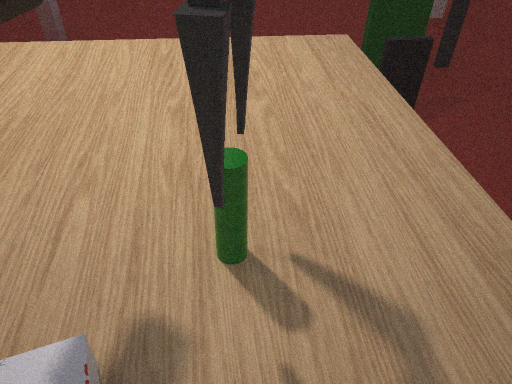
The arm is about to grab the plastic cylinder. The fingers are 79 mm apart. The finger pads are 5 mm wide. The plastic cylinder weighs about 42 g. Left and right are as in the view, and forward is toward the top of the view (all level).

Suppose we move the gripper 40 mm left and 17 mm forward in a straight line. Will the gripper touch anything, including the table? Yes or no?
No
